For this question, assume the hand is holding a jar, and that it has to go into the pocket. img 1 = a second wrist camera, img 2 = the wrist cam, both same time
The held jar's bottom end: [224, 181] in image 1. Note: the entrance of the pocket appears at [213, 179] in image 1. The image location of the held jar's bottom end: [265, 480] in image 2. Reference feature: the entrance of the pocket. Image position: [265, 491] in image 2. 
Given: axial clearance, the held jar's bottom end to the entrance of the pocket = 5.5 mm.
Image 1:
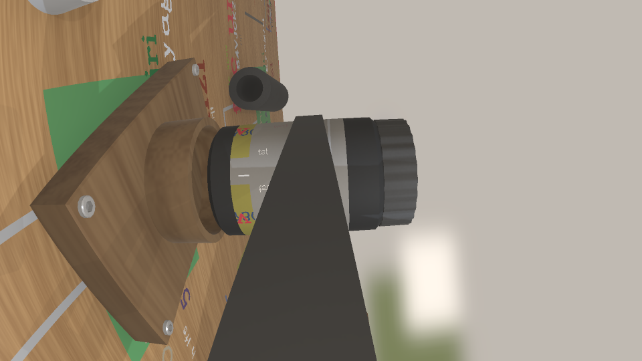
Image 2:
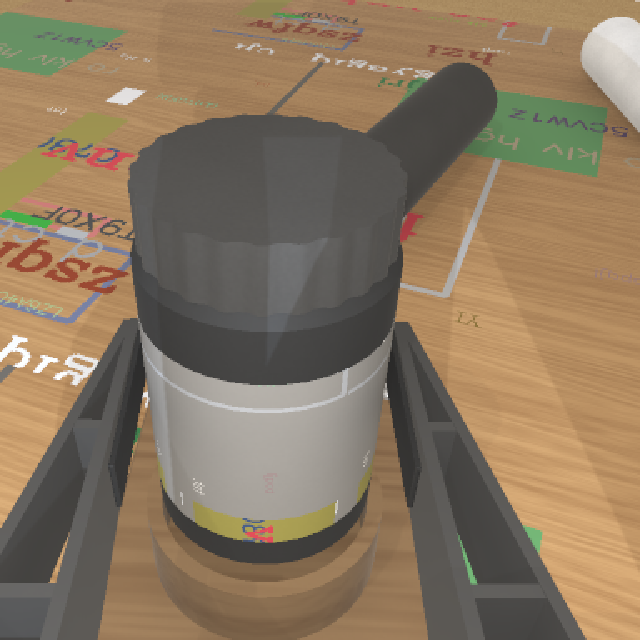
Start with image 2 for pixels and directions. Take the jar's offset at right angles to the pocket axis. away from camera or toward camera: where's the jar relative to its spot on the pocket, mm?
toward camera, 1.3 mm
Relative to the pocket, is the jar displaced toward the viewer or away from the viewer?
Toward the viewer
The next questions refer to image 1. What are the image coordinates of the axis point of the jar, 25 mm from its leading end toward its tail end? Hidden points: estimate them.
[282, 178]
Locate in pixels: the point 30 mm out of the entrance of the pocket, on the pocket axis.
[281, 176]
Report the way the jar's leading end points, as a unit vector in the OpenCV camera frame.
[-1.00, 0.05, 0.03]
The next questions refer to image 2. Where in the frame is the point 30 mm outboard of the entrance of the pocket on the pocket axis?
[266, 397]
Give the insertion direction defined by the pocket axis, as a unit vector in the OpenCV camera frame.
[-0.02, 0.76, 0.65]
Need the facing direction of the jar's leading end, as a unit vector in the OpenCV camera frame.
[-0.02, 0.76, 0.65]
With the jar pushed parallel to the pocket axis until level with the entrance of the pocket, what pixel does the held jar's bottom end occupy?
[265, 496]
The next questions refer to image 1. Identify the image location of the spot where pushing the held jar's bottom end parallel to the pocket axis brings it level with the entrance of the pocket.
[212, 181]
